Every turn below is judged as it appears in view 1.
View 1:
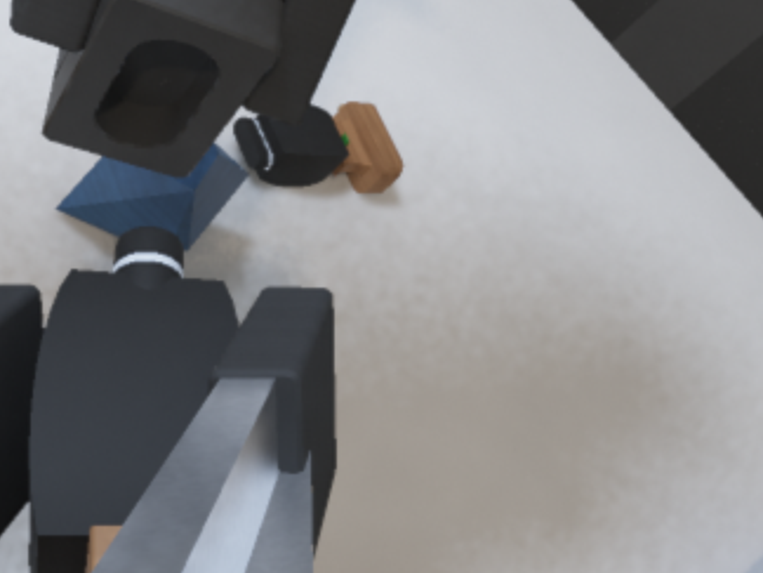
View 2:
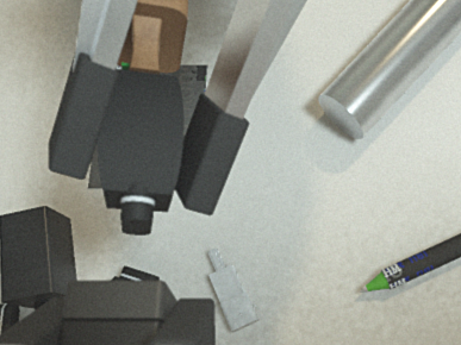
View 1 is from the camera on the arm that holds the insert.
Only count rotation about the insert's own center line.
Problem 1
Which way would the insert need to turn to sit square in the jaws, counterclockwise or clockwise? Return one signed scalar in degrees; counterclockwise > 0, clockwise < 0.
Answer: 16.0
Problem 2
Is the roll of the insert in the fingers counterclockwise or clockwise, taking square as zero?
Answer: Clockwise
